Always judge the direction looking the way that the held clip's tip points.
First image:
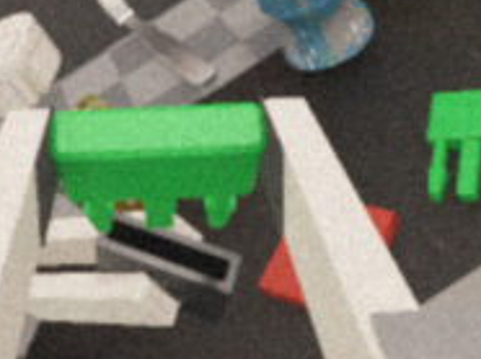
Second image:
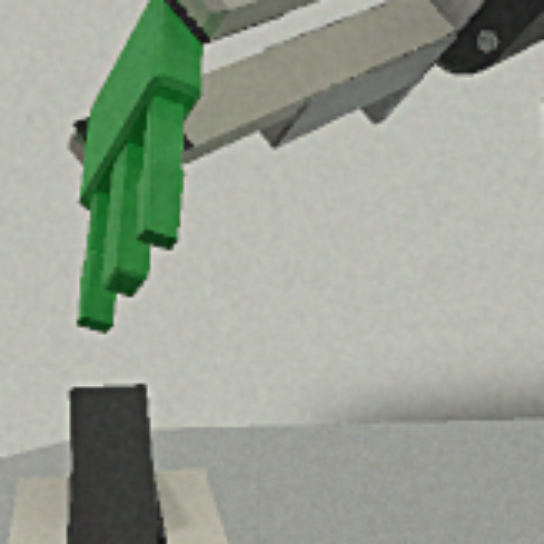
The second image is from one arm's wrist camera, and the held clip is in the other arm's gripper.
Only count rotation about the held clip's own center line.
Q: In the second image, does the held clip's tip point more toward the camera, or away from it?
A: toward
